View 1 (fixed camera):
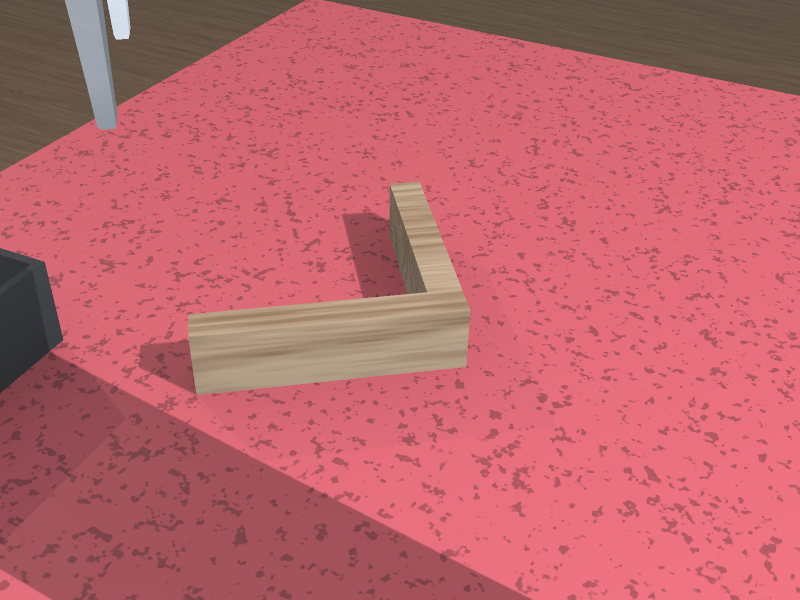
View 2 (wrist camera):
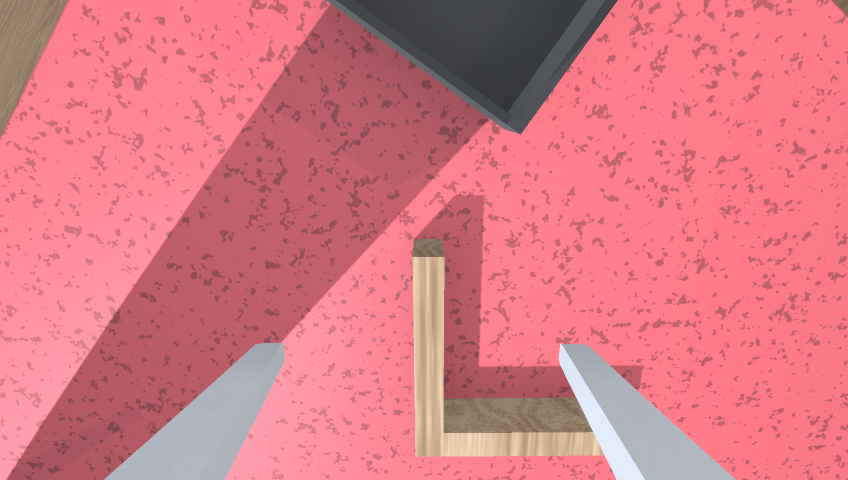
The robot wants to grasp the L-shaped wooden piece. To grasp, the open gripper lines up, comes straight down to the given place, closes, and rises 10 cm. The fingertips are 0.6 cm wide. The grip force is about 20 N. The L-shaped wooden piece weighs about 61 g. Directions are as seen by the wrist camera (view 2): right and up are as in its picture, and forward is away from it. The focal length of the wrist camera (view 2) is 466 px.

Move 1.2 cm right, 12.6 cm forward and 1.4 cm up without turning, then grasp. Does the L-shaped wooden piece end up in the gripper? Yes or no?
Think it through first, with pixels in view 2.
Open fingertips: [380, 266] and [512, 267]
Their height above the table: 1.6 cm
Way in: clear.
The fingers overlap it by 1.5 cm from their tips.
Width at the pads: 1.5 cm
Once gripped, the pads press on it head-on.
Weight: about 61 g
Center of mass: [472, 384], 7.5 cm horizontally from the middle of where it's gripped
The pads can hold that.
Answer: Yes
